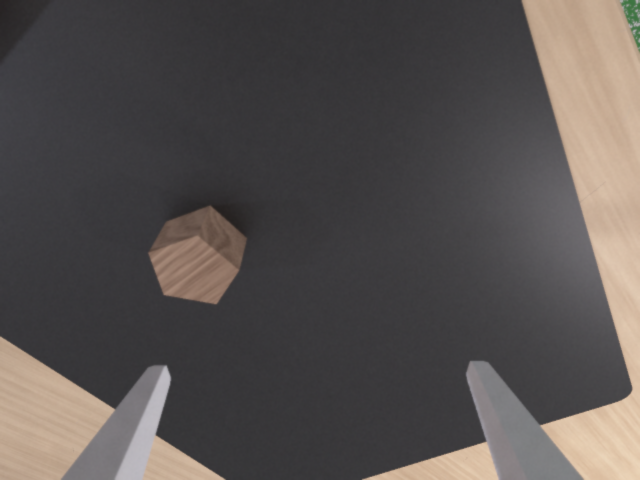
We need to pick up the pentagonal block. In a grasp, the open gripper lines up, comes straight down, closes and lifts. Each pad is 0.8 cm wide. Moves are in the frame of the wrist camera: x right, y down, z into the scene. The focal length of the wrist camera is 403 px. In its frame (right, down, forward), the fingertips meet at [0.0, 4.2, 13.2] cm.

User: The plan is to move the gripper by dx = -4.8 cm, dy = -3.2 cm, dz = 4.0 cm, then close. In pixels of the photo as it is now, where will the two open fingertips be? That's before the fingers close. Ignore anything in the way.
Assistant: [91, 264] and [322, 261]

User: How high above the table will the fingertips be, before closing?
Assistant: 1.5 cm

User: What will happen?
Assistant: It's held firmly, and lifts cleanly.

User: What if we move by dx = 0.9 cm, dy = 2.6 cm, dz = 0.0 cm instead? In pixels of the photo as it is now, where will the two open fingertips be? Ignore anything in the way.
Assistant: [194, 451] and [494, 446]

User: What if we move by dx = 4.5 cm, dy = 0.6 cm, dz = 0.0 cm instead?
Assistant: [306, 389] and [605, 384]

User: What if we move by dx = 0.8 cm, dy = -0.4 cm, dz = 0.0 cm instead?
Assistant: [193, 358] and [493, 354]

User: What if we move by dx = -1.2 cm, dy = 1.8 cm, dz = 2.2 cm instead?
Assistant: [157, 400] and [414, 396]

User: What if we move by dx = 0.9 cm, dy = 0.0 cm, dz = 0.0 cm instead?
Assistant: [196, 371] and [496, 367]

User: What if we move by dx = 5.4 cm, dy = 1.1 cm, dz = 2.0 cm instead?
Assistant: [332, 383] and [592, 379]

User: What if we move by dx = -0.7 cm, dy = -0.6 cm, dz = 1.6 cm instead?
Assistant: [166, 341] and [434, 337]

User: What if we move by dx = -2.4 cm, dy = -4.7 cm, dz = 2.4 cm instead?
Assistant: [128, 230] and [383, 226]
